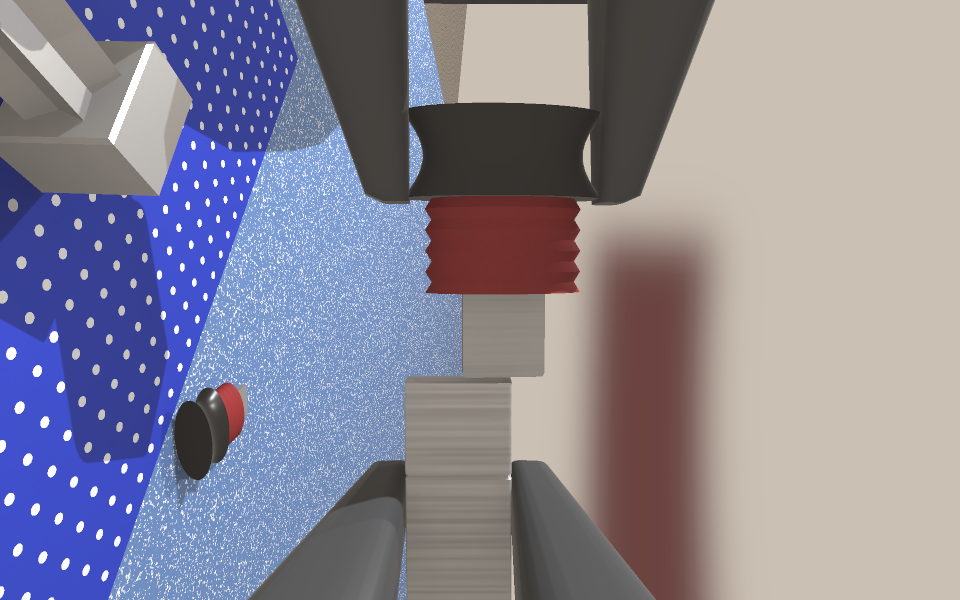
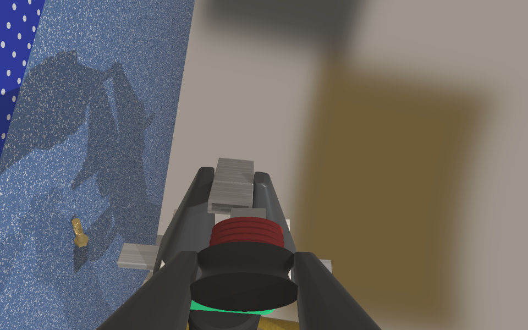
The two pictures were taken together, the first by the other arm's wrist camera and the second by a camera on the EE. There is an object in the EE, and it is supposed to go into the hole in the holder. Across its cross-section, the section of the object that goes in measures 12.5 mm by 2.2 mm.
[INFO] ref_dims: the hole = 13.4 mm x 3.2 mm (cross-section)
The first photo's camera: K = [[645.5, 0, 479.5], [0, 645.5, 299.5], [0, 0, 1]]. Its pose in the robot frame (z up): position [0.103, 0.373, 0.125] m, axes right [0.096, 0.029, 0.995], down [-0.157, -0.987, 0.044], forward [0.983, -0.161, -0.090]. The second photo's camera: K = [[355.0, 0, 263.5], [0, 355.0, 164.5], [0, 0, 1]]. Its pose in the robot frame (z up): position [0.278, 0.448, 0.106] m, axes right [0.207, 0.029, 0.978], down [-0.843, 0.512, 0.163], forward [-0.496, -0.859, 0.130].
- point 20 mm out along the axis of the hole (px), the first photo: (458, 249)
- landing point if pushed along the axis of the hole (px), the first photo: (503, 379)

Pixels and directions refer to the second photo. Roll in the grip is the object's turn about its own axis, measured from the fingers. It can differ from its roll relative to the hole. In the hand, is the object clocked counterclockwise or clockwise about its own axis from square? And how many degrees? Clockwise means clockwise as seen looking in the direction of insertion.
0°
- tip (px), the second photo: (248, 210)
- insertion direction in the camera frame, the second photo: [-0.01, -0.43, 0.90]
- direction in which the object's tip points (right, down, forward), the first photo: [0.00, 1.00, 0.07]

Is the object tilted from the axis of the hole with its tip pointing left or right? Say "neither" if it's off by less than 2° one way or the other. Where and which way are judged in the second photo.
neither
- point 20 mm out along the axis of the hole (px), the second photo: (225, 242)
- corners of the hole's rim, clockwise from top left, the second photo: (211, 202), (248, 206), (247, 213), (211, 210)
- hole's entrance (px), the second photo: (229, 208)

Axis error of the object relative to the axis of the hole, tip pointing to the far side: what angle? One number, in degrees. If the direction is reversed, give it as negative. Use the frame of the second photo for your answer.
0
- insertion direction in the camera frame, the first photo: [0.00, 1.00, 0.07]
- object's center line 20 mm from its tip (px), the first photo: (503, 245)
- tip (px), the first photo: (503, 376)
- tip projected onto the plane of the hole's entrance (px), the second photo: (248, 209)
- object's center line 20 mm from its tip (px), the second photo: (246, 245)
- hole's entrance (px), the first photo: (458, 379)
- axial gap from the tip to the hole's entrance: 0.5 mm

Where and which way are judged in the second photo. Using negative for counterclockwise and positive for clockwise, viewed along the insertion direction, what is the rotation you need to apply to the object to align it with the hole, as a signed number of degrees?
+5°

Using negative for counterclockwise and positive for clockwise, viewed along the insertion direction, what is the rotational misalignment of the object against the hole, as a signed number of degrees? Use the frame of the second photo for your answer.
-5°
